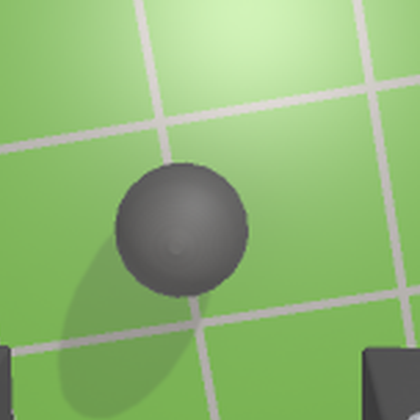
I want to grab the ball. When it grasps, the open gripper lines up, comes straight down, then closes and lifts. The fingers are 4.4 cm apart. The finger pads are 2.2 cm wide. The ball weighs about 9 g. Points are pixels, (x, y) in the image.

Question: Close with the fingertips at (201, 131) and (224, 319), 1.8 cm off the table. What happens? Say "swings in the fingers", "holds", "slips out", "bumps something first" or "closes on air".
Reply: holds
